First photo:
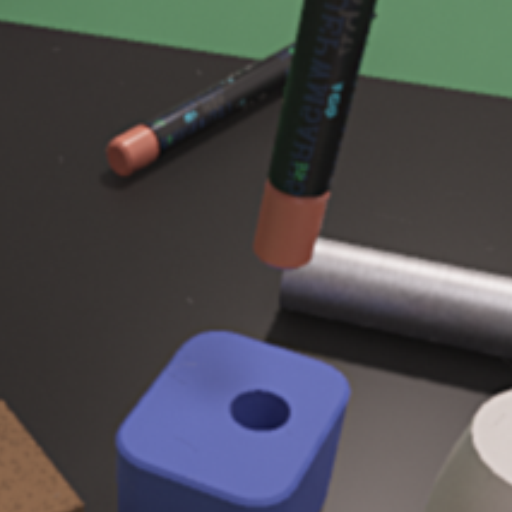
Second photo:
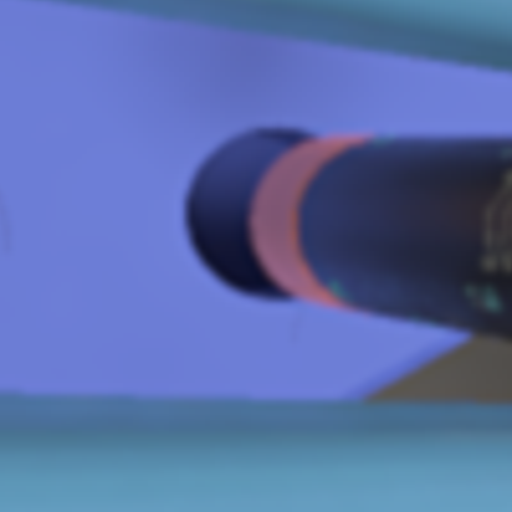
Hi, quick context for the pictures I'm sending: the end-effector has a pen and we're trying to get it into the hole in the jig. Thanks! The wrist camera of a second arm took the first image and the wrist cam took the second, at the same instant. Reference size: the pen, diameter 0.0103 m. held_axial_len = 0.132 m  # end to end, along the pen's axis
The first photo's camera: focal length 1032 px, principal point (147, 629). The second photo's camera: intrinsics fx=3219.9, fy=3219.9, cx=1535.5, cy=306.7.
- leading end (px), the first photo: (281, 256)
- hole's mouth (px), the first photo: (260, 410)
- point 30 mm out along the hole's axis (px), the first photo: (277, 278)
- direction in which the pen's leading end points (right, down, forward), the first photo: [-0.11, 0.63, 0.77]
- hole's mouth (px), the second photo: (278, 214)
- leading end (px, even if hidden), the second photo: (338, 221)
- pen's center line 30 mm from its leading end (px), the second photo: (467, 233)
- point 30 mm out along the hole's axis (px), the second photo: (327, 218)
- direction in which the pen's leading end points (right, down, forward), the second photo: [-0.54, -0.04, 0.84]
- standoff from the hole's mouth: 34 mm
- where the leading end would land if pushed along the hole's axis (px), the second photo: (281, 216)
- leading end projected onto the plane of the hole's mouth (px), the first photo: (261, 410)

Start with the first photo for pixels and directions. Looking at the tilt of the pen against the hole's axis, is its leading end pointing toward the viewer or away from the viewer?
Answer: toward

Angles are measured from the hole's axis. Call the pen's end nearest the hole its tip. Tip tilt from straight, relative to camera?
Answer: 4° toward the camera.

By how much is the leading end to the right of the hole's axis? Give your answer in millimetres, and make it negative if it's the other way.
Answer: 0

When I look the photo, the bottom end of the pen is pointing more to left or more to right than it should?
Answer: left

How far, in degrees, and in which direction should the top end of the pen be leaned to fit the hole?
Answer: 5° to the left
